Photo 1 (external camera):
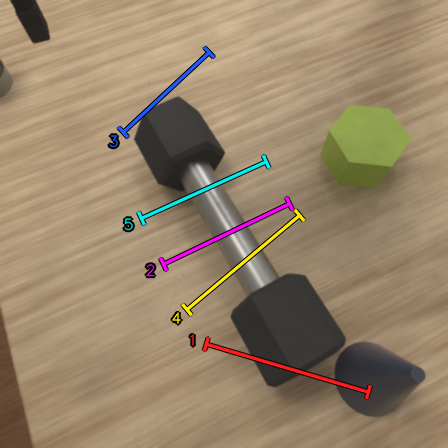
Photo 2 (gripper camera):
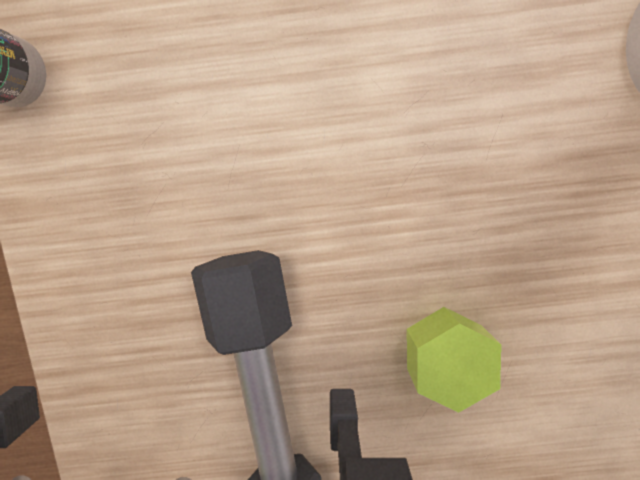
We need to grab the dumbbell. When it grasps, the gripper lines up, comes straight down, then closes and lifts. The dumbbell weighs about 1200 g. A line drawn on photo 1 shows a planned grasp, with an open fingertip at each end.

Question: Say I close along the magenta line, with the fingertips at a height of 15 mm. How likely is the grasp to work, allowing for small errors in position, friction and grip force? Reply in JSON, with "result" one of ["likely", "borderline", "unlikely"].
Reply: {"result": "likely"}

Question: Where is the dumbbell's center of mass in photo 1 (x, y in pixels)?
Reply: [227, 227]
